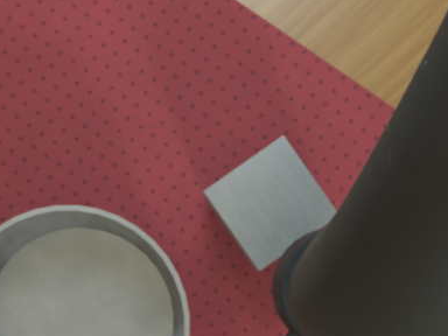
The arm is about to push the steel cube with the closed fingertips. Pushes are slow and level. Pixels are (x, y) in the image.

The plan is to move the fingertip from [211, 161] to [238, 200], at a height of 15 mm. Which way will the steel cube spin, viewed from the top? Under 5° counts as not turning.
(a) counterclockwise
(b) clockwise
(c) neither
a
